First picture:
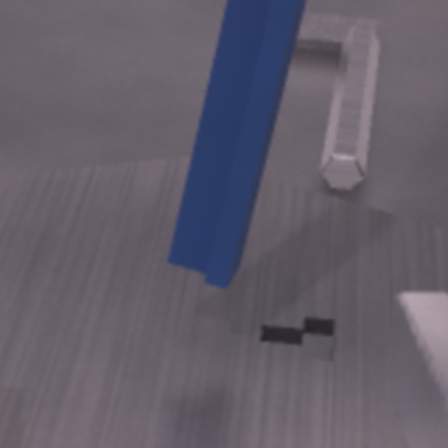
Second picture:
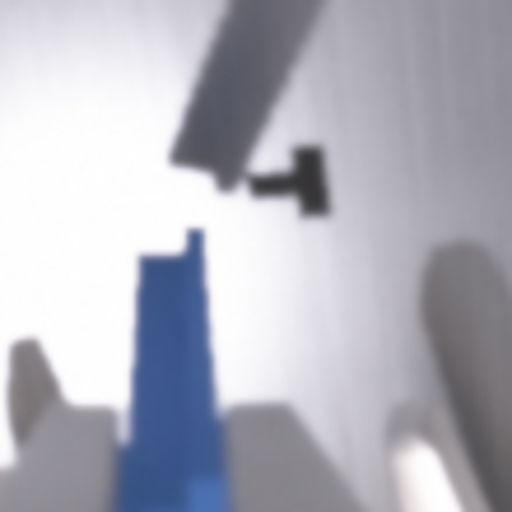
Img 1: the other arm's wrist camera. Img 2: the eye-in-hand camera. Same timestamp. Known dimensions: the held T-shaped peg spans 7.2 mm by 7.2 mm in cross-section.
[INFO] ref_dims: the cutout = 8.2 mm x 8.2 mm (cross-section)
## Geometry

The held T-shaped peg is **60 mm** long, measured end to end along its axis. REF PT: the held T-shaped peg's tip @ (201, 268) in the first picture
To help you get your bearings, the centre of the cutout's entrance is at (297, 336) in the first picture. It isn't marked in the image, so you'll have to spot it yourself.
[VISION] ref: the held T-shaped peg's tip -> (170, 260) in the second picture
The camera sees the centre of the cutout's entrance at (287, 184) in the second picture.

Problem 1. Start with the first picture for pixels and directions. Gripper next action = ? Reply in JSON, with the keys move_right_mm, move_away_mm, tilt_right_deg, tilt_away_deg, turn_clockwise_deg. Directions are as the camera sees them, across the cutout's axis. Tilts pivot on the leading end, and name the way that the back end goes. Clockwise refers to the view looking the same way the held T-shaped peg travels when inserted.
{"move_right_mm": 11.2, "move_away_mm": 2.1, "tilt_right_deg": -9, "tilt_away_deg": -11, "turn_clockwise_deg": -9}
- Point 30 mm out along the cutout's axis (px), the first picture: (323, 92)
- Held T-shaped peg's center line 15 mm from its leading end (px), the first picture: (232, 138)
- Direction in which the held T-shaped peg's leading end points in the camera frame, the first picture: [-0.21, 0.90, 0.38]
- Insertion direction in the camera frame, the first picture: [-0.04, 0.84, 0.54]
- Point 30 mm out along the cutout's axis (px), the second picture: (264, 342)
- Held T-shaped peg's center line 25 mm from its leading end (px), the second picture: (171, 349)
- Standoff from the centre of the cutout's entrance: 9.3 mm
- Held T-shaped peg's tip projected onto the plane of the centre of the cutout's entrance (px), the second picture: (181, 215)
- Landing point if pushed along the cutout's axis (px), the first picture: (197, 339)
